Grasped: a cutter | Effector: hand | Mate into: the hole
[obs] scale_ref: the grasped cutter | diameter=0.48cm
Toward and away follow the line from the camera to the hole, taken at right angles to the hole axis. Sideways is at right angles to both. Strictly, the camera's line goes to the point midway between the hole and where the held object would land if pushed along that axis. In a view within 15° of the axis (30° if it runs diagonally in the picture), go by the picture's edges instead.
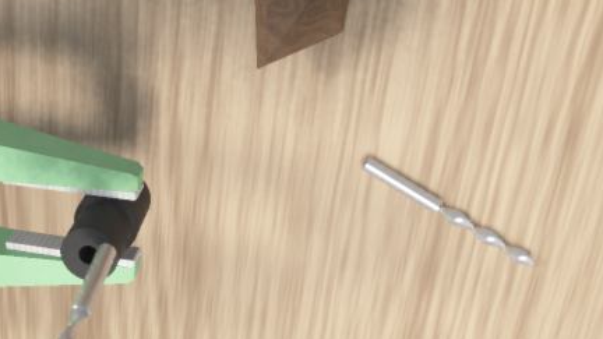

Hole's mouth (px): (88, 255)
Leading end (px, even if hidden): (107, 250)
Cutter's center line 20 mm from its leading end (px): (88, 294)
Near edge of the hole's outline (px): (93, 246)
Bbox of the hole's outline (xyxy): [78, 245, 99, 264]
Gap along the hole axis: 2.5 mm
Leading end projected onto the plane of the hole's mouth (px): (109, 246)
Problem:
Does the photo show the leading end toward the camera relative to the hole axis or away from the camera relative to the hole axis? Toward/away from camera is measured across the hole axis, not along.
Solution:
Toward
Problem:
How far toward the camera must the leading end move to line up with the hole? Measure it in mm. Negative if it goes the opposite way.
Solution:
-5.3
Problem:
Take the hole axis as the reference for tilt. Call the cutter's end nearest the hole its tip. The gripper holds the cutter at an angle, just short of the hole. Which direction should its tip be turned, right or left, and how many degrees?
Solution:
Right, 2 degrees
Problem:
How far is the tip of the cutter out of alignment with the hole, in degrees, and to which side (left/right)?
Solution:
2 degrees, left
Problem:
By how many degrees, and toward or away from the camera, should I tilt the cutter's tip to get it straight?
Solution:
2 degrees, away from the camera.
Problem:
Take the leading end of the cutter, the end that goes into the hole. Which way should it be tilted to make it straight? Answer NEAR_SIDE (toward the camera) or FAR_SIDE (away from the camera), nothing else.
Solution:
FAR_SIDE
